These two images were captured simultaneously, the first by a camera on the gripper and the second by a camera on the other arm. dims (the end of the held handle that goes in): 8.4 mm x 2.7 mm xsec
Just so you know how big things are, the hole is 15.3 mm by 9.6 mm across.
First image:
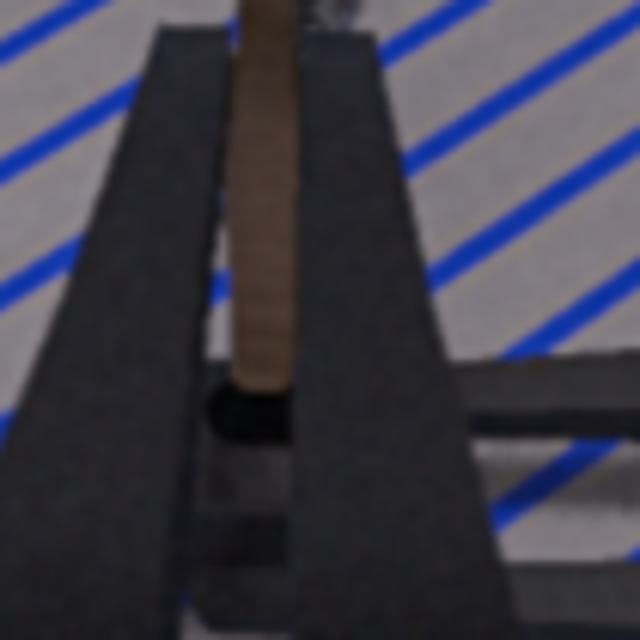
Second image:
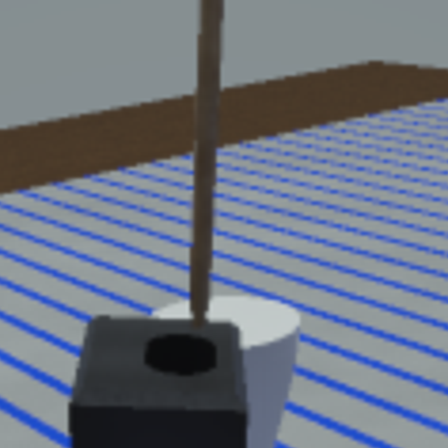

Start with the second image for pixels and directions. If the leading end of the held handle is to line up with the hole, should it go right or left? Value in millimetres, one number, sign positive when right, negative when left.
-2.1
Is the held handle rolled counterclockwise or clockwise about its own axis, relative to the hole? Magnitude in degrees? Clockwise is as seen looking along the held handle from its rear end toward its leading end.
0°
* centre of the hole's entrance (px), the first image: (261, 412)
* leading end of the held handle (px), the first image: (263, 385)
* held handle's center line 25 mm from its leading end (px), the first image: (263, 305)
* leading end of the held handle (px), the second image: (198, 322)
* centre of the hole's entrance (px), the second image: (181, 353)
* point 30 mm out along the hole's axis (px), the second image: (188, 112)
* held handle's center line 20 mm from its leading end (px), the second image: (204, 162)
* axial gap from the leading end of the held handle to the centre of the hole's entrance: 4.4 mm
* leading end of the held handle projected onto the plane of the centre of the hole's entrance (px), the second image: (197, 354)
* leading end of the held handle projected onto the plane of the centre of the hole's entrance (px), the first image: (262, 397)
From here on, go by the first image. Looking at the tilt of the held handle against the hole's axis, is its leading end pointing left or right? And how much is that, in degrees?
0°
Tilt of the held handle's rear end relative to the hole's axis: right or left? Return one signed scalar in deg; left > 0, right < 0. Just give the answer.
0
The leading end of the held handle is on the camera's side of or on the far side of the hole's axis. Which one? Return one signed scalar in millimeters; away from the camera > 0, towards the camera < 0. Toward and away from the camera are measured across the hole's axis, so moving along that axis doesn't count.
2.1
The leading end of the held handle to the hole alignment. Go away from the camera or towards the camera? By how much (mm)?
2.1 mm towards
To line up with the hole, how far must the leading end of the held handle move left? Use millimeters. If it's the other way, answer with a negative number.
0.1
